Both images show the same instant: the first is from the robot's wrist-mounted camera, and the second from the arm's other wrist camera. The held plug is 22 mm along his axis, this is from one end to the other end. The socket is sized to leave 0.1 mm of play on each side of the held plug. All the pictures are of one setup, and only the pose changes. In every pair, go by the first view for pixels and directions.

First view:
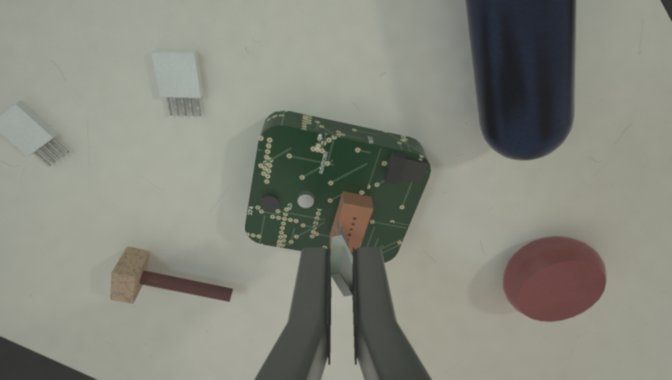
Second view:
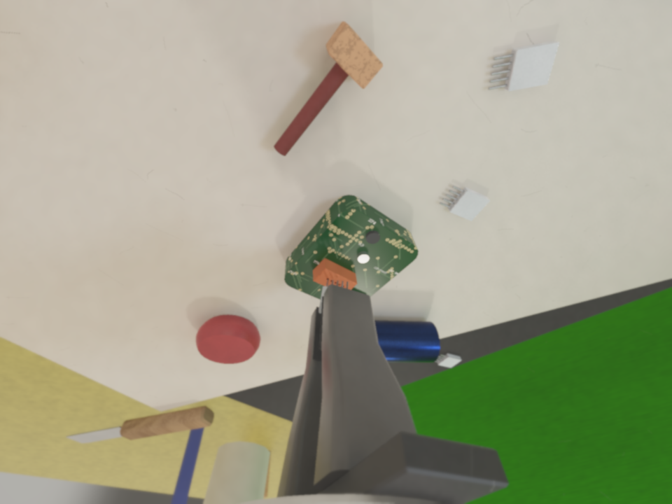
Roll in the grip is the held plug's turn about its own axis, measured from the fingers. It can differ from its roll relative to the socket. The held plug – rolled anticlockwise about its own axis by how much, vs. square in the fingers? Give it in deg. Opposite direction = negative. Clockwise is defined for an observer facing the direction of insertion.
18
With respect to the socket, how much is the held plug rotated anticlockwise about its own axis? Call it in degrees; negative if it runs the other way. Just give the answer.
33
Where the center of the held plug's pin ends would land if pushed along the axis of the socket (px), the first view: (343, 230)

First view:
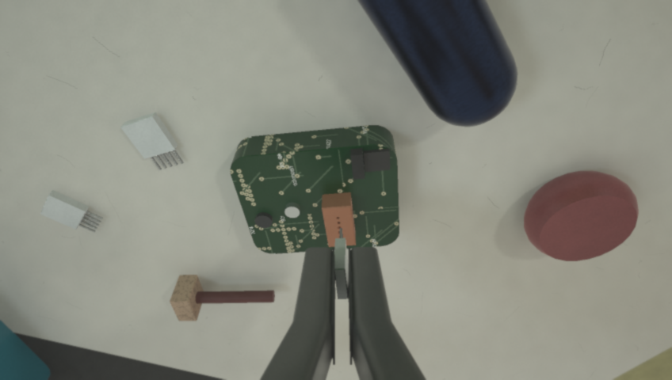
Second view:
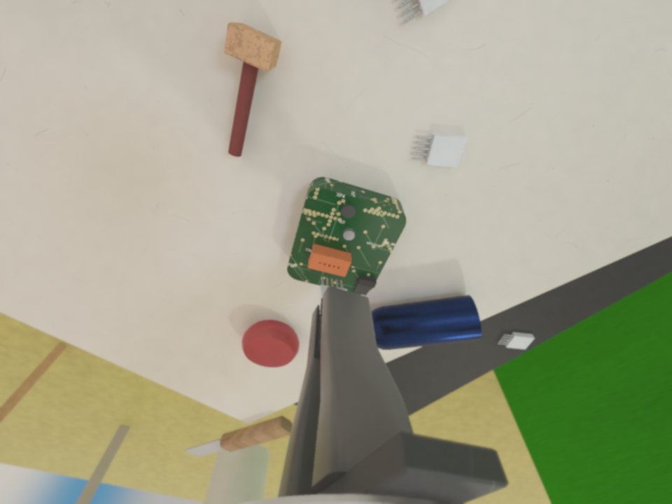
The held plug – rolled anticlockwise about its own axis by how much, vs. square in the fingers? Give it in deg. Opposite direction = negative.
4
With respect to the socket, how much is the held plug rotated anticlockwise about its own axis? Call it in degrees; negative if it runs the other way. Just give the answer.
-1
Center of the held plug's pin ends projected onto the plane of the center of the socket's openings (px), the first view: (342, 223)

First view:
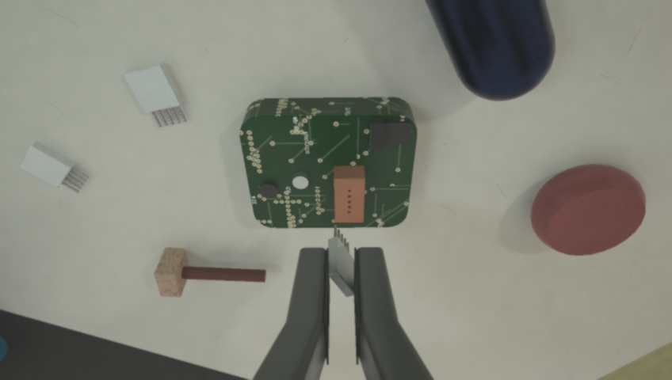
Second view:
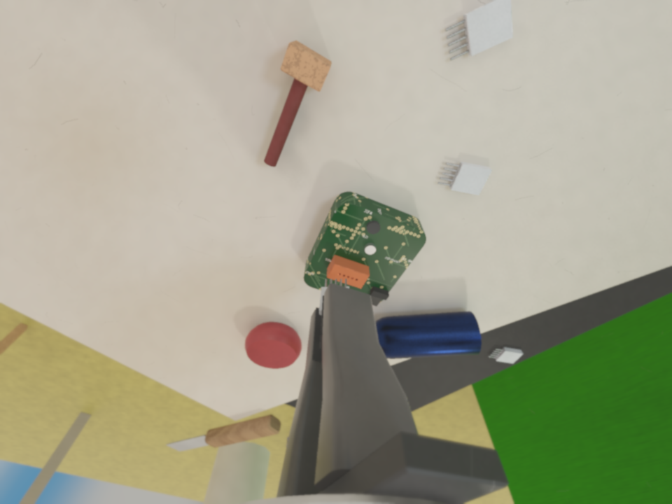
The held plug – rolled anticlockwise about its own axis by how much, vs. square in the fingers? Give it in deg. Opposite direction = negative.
26
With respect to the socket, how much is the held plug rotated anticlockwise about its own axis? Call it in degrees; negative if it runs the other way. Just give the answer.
26
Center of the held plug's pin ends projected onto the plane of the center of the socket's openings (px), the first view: (341, 218)
